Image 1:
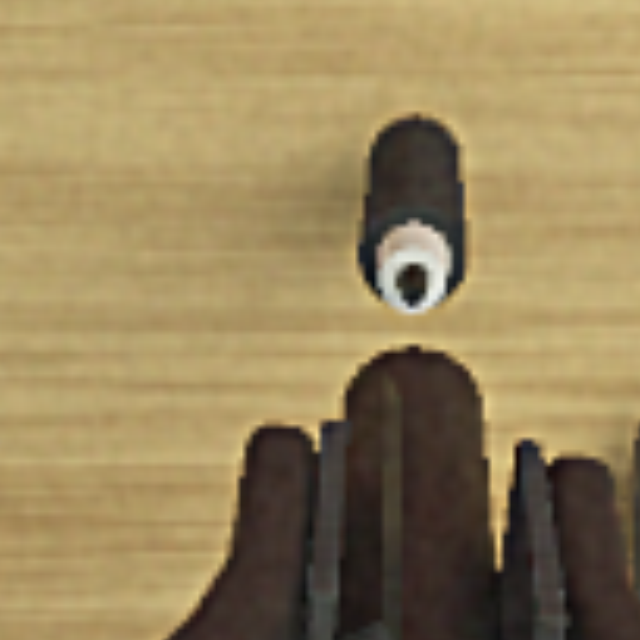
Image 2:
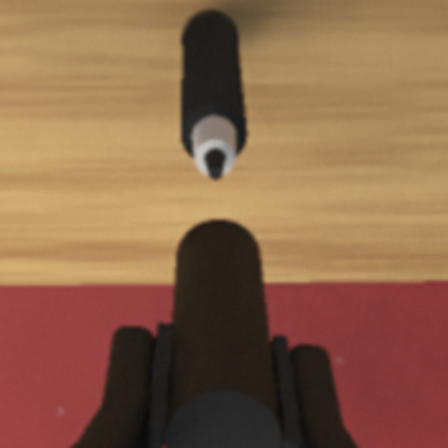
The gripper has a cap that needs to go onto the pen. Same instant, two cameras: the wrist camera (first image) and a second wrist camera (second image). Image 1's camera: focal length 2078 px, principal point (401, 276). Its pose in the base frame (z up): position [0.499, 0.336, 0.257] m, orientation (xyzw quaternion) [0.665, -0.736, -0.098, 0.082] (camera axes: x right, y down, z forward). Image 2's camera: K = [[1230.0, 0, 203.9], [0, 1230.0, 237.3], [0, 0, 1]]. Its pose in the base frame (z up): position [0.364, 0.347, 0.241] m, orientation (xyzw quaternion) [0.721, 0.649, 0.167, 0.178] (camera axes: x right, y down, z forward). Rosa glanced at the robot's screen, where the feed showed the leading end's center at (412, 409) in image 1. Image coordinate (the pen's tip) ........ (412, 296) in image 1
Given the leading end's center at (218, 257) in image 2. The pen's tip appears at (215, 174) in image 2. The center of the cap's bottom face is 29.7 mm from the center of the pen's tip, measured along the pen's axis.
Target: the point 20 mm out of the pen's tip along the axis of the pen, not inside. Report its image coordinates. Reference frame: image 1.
(411, 357)
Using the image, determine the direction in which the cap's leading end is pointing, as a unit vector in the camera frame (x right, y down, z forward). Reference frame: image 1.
[0.00, -0.37, 0.93]
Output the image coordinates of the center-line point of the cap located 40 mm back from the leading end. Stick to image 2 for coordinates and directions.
(222, 402)
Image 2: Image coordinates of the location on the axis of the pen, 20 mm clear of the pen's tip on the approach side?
(218, 233)
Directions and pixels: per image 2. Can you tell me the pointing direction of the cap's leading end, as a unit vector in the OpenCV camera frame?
[0.00, -0.37, 0.93]
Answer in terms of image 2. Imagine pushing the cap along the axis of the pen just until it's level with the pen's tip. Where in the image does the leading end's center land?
(214, 165)
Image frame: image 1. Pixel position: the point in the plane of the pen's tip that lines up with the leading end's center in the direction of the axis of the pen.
(414, 311)
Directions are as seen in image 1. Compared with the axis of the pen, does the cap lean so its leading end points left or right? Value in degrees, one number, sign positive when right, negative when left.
-1
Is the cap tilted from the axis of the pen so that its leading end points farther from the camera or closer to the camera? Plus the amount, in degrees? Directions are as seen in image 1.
Closer, 7°
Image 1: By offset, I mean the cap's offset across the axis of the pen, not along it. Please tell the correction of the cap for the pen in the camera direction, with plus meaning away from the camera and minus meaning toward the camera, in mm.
-1.5 mm
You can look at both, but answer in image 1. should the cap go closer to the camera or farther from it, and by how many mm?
closer to the camera, 1.5 mm
